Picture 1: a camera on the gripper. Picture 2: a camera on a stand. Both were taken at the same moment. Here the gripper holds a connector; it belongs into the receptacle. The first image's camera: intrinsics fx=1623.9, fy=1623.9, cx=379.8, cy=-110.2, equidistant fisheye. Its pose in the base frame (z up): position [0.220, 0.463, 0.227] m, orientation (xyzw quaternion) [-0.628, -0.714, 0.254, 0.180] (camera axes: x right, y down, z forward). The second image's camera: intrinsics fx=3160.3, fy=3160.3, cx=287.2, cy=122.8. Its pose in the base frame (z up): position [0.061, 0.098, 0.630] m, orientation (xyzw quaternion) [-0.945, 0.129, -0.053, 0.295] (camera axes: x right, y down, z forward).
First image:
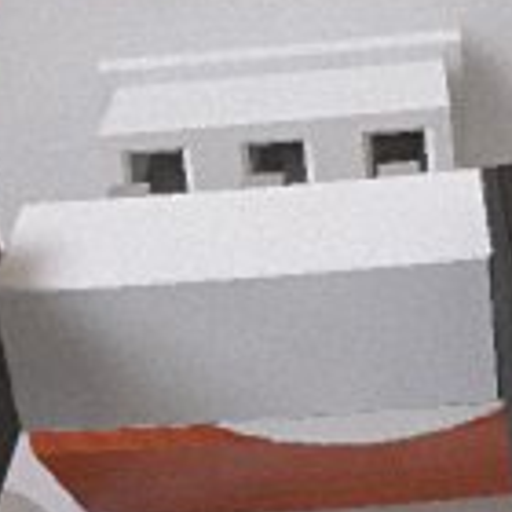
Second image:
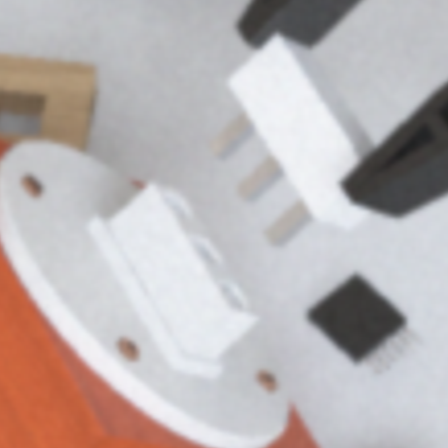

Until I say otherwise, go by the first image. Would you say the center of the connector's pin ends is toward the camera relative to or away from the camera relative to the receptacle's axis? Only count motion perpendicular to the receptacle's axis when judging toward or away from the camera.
toward

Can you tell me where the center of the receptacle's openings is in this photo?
(278, 171)

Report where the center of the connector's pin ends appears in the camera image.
(265, 192)

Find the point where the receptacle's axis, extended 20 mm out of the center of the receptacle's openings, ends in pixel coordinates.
(267, 262)

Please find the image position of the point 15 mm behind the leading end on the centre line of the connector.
(255, 273)

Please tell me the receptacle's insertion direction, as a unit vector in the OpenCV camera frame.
[-0.01, -0.24, 0.97]

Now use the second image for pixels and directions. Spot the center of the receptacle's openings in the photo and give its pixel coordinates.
(205, 249)

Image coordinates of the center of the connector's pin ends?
(243, 195)

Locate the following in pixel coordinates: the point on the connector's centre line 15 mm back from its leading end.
(296, 147)

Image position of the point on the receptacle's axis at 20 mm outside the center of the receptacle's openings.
(272, 185)

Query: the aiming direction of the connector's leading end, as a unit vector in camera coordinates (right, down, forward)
[-0.70, 0.65, 0.29]

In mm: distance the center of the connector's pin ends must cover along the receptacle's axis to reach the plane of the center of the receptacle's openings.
15.4 mm

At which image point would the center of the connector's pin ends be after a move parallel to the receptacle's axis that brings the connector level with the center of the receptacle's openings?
(192, 245)

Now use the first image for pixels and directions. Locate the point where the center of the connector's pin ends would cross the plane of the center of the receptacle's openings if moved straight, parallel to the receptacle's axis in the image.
(274, 127)
